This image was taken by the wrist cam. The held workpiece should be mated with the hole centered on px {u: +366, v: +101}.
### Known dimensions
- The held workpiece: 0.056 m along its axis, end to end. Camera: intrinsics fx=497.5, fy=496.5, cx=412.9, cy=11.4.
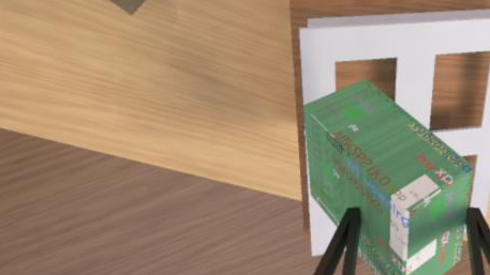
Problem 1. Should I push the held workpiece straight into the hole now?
No. Tilt the held workpiece's rear end 27 deg left and 5 deg to the near side, pivoting on its leading end. Move the held workpiece 14.0 mm right and 10.9 mm to the far side. Then slide it straight in.
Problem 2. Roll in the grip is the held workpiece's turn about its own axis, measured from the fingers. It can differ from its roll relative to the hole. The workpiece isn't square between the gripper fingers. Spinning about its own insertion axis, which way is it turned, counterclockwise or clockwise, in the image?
clockwise
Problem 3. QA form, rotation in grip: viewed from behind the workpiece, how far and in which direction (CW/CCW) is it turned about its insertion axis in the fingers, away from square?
3° CW
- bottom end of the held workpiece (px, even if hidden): [336, 136]
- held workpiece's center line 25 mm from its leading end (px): [376, 176]
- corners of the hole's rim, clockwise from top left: [334, 61], [397, 57], [394, 137], [336, 143]
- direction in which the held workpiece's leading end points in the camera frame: [-0.64, -0.39, 0.66]
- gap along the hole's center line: 31.2 mm
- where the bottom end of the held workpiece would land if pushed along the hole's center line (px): [330, 87]
